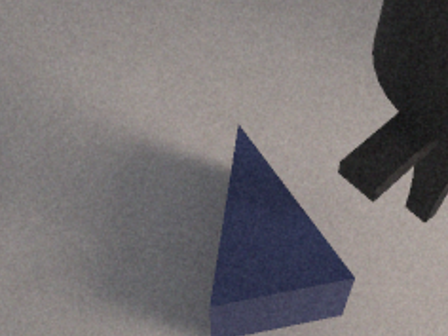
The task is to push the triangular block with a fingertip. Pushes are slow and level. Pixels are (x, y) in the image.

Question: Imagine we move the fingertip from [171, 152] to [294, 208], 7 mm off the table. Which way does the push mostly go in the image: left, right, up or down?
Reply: right

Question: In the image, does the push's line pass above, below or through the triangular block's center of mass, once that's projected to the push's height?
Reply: Above it

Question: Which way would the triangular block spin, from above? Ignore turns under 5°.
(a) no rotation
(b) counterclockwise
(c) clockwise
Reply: c
